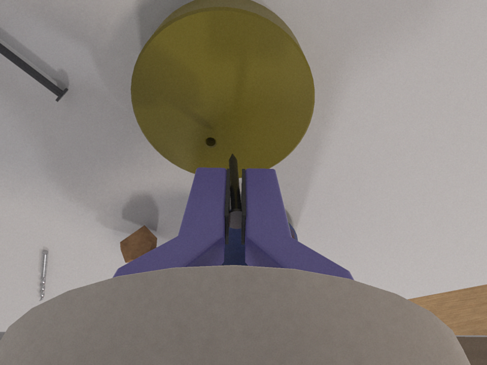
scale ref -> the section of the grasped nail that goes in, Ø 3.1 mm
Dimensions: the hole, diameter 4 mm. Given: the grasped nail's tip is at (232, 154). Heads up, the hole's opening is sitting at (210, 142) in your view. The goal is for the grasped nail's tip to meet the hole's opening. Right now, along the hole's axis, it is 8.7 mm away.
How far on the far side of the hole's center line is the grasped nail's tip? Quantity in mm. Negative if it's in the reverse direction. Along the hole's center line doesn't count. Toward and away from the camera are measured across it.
-1.2

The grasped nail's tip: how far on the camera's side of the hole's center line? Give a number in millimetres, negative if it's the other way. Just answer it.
1.2

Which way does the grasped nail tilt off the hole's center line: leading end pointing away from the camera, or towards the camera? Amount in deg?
away, 1.5°
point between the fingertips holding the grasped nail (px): (235, 182)
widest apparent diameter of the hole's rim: 10 px
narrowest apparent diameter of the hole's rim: 9 px
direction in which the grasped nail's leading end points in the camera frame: [-0.06, -0.59, 0.81]
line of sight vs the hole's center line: 31.4°
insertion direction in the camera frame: [-0.01, -0.60, 0.80]
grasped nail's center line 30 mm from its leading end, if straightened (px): (230, 208)
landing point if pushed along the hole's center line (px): (232, 141)
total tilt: 3.4°
